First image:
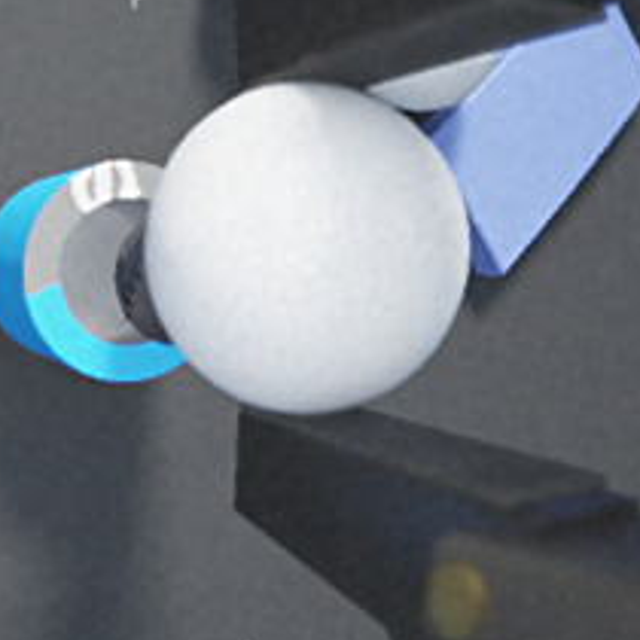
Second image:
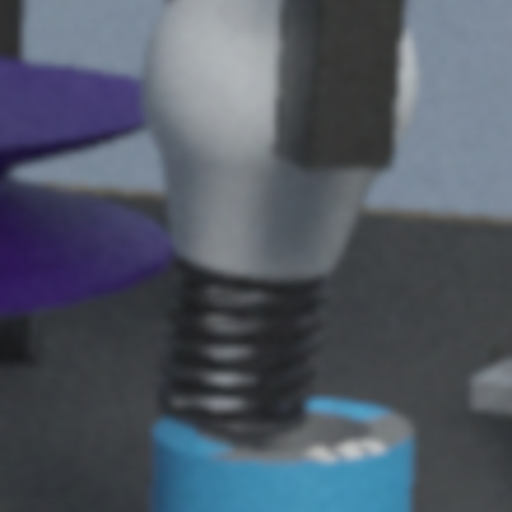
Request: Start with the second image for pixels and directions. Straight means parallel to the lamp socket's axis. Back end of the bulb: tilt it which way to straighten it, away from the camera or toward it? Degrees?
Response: Away from the camera, 4°

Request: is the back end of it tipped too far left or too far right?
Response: right

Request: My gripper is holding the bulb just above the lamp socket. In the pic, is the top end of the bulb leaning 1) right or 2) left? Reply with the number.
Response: 1

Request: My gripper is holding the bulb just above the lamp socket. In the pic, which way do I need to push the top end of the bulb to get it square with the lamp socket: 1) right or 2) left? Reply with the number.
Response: 2

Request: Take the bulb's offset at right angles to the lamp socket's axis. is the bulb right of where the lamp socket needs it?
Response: no

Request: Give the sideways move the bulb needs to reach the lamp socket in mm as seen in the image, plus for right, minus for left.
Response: +5.5 mm

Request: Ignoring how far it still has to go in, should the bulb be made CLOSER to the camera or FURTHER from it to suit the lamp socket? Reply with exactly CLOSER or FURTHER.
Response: FURTHER
